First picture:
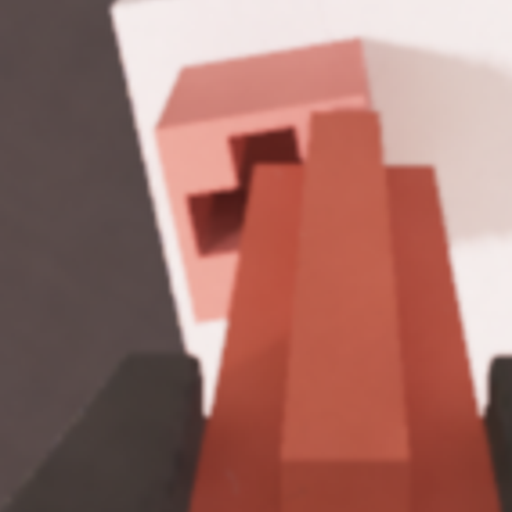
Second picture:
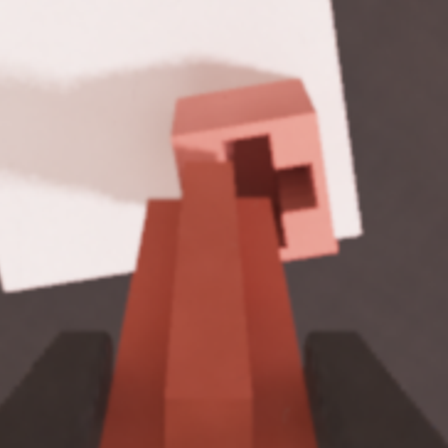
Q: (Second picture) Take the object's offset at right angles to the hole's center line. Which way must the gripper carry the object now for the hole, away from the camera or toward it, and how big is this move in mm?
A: Toward the camera, 2.4 mm.
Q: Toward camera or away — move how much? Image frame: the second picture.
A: 2.4 mm toward the camera.
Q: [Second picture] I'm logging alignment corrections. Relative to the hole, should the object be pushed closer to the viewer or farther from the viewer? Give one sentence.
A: It should be pushed closer to the viewer.
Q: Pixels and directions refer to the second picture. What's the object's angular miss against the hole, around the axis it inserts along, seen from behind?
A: 10 degrees clockwise
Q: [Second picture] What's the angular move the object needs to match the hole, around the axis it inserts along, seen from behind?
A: 10 degrees counterclockwise
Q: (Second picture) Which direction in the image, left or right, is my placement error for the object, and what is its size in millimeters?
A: Left, 7.4 mm
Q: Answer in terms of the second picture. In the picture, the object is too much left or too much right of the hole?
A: Too much left
